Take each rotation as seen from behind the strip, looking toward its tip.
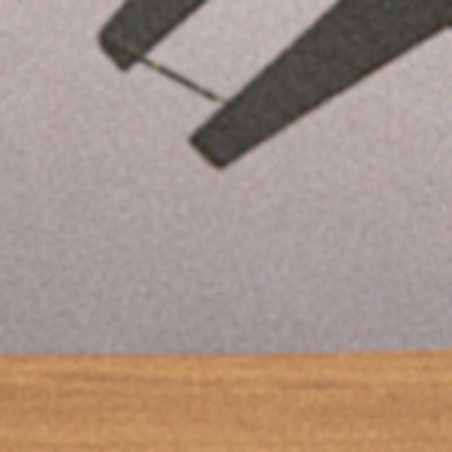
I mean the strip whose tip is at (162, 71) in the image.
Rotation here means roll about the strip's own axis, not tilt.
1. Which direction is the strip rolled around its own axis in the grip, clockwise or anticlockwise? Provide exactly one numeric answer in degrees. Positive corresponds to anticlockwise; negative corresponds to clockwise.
-18
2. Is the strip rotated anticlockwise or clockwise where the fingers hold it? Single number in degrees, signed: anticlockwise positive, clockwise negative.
-18
